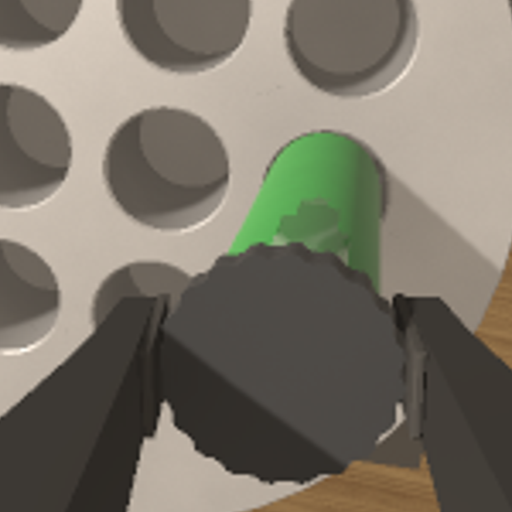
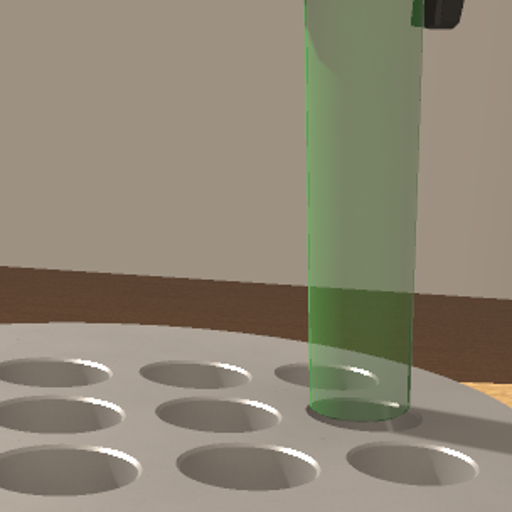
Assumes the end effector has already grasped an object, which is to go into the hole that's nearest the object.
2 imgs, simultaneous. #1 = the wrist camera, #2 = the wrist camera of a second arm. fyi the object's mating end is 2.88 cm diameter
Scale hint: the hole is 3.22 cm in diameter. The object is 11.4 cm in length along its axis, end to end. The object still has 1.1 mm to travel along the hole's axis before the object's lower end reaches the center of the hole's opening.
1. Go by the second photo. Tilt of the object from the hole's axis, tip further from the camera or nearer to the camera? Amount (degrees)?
2° further

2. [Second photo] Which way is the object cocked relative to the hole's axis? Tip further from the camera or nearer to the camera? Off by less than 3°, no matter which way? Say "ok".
ok

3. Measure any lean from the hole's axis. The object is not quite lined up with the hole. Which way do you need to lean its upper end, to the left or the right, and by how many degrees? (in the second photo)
To the right, 4°

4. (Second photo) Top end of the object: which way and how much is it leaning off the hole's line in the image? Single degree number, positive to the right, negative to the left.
-4°

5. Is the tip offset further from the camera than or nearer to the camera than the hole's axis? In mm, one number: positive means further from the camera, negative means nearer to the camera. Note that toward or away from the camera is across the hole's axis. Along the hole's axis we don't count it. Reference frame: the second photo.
1.6

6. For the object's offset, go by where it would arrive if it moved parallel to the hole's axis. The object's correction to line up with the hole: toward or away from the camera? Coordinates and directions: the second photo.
Toward

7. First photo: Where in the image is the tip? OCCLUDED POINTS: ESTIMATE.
(323, 187)

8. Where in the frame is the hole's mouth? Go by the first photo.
(326, 194)

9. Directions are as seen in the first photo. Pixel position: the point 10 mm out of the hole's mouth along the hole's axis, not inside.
(326, 204)

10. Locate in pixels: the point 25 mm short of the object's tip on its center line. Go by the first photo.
(317, 212)

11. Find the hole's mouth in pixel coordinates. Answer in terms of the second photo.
(364, 413)

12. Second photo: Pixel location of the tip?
(360, 408)

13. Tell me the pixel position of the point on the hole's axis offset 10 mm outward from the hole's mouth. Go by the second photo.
(367, 379)

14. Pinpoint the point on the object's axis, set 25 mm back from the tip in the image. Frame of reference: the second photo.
(360, 320)

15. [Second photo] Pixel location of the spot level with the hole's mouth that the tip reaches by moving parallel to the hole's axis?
(359, 411)

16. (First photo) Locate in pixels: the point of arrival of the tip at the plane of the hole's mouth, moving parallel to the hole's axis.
(323, 186)

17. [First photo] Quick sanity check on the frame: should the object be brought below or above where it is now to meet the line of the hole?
Below

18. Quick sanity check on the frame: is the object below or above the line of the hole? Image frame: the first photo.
Above
